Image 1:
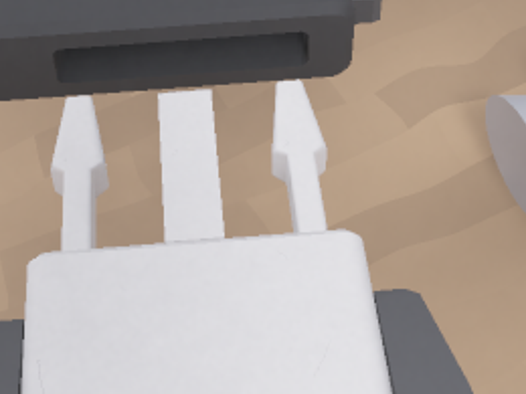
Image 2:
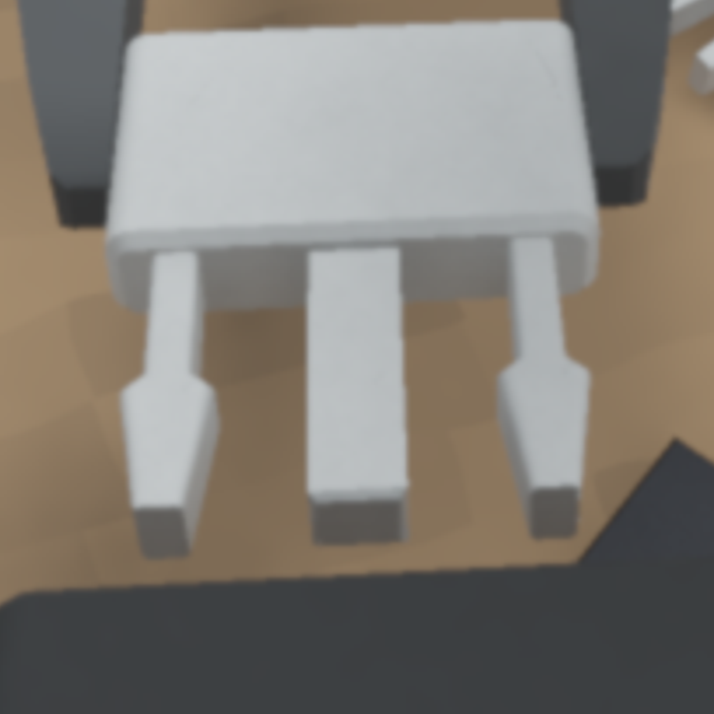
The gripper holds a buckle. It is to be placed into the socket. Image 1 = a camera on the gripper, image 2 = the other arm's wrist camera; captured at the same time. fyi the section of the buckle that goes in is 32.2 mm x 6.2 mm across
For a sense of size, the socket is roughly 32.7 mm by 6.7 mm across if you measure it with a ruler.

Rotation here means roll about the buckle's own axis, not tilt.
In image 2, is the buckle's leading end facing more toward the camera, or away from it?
toward
